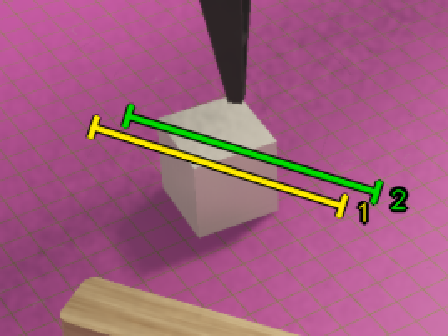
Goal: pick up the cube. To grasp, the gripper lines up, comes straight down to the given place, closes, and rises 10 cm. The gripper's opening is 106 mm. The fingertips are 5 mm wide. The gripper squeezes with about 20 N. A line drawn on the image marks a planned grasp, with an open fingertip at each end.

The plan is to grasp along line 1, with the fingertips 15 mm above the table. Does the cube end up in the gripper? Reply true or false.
true
